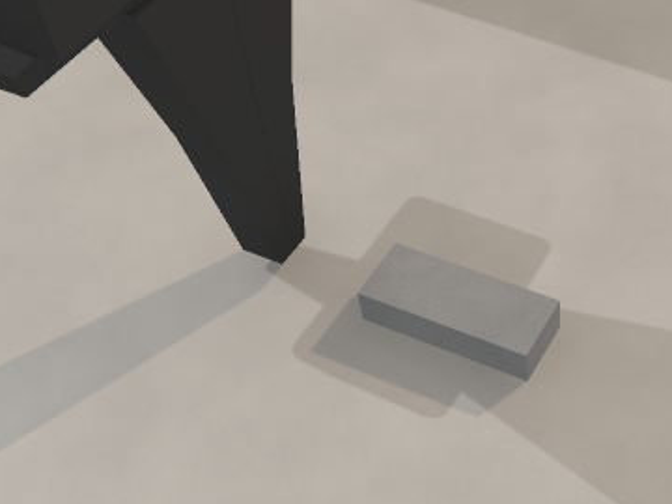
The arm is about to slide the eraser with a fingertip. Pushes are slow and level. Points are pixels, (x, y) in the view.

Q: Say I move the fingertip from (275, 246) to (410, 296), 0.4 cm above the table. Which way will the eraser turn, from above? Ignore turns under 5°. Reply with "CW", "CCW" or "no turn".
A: no turn
